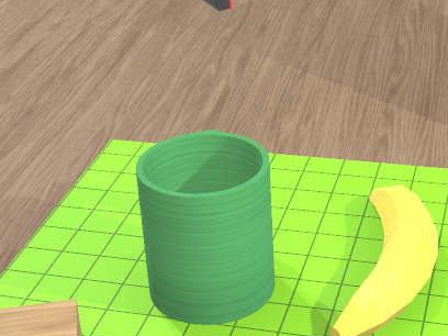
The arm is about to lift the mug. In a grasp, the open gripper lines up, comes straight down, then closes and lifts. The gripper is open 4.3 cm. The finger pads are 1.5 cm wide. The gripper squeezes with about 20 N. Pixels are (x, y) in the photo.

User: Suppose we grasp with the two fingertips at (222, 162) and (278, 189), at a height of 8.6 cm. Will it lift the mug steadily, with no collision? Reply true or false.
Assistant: false
